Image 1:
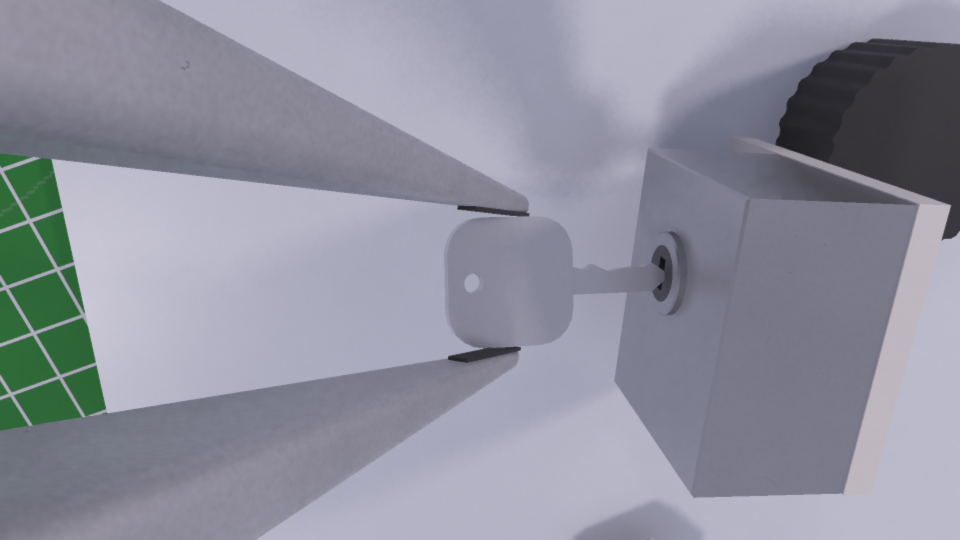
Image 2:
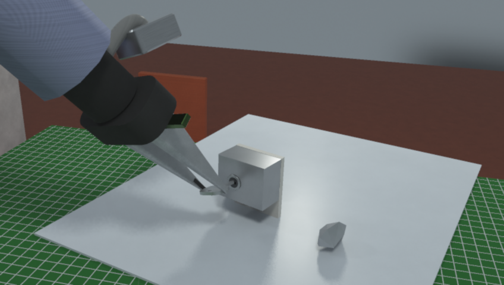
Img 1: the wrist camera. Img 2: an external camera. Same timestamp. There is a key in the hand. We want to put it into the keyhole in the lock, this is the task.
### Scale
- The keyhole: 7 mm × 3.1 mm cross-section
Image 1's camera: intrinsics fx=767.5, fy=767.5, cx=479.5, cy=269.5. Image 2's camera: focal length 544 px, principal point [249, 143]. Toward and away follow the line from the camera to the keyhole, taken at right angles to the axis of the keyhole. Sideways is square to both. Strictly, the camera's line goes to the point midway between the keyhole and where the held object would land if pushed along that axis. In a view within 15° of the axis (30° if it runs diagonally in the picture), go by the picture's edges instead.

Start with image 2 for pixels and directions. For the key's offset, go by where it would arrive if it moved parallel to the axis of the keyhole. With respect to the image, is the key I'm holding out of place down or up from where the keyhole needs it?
up

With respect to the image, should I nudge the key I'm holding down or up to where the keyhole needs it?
down

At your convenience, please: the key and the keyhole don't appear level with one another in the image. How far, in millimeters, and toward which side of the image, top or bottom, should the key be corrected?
Toward the bottom, 0.9 mm

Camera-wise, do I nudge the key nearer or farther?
farther

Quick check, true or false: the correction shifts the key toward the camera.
False

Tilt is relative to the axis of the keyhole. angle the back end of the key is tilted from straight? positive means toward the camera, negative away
+4.8°

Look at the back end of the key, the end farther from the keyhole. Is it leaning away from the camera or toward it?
Toward it

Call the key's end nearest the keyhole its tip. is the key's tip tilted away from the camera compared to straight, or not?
yes

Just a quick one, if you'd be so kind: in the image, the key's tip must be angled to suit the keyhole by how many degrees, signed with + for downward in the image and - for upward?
-3.4°

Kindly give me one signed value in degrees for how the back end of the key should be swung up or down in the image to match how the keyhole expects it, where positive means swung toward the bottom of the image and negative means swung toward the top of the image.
+3.4°

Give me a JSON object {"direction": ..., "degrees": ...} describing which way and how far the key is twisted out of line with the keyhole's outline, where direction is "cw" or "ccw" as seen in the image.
{"direction": "ccw", "degrees": 15.9}
